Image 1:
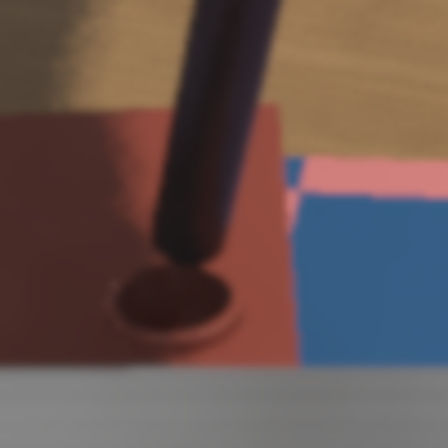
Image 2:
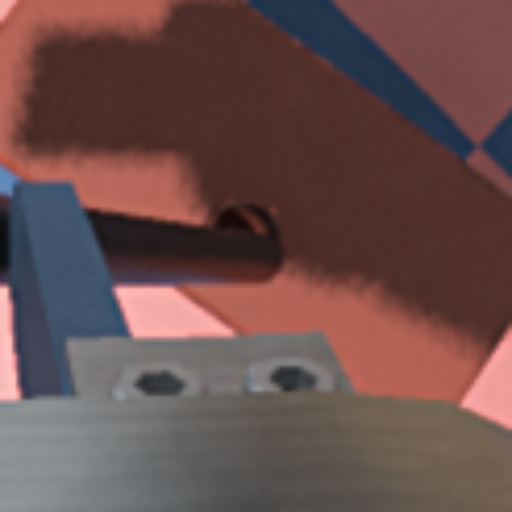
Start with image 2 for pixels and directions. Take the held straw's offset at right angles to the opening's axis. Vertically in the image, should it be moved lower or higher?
Higher
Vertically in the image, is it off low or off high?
Low
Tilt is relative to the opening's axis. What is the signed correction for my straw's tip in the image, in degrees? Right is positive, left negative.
-21.2°
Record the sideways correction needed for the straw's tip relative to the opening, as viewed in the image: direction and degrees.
Left, 21.2°
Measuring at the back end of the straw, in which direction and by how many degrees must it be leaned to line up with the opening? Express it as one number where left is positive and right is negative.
-21.2°
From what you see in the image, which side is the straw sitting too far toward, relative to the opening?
The right
